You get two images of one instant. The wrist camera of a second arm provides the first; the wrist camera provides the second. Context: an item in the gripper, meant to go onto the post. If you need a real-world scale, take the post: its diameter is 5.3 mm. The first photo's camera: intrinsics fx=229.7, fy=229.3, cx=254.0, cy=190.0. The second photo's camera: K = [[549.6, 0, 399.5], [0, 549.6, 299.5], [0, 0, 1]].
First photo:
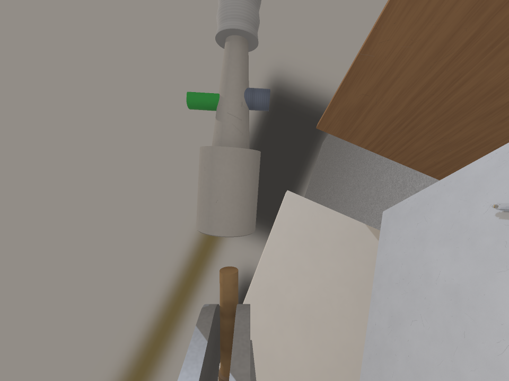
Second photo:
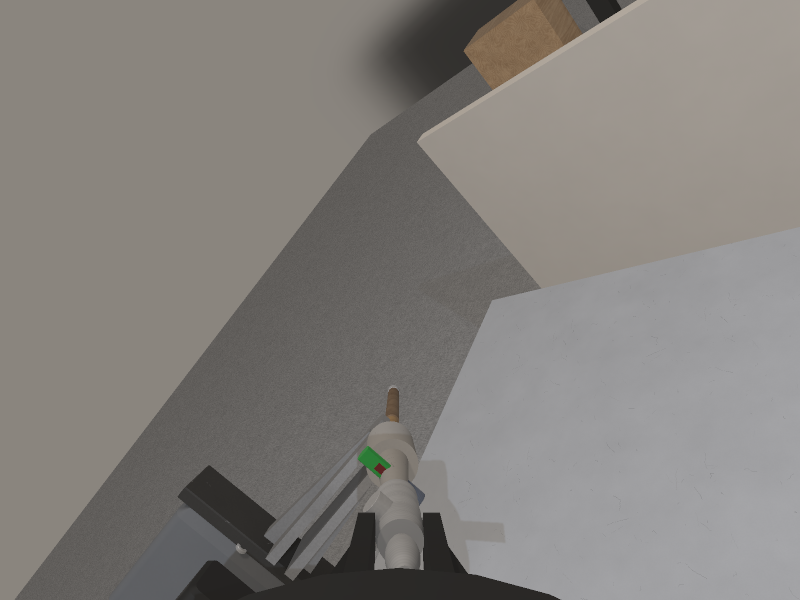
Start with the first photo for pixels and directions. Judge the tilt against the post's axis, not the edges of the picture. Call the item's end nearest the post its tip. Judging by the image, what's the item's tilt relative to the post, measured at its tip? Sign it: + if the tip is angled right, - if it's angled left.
-4°
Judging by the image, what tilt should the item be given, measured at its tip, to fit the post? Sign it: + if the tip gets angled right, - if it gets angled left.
4°
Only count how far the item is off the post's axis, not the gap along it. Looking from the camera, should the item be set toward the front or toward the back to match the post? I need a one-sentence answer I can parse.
It should be set toward the front.
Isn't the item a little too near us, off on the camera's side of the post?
No
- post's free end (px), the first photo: (228, 270)
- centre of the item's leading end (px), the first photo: (226, 228)
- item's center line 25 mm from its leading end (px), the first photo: (231, 139)
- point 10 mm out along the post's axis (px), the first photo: (228, 235)
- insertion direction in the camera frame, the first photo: [-0.01, 1.00, 0.09]
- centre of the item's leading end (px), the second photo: (390, 444)
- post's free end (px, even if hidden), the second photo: (390, 439)
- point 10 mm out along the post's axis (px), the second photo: (390, 446)
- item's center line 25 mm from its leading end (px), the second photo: (392, 467)
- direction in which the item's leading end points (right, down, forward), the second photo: [-0.05, -0.03, 1.00]
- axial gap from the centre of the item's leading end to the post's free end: 11.8 mm
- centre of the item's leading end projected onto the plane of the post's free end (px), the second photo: (390, 436)
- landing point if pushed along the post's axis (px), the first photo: (226, 268)
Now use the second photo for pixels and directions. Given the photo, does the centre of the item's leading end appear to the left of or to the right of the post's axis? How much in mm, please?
0.1 mm left
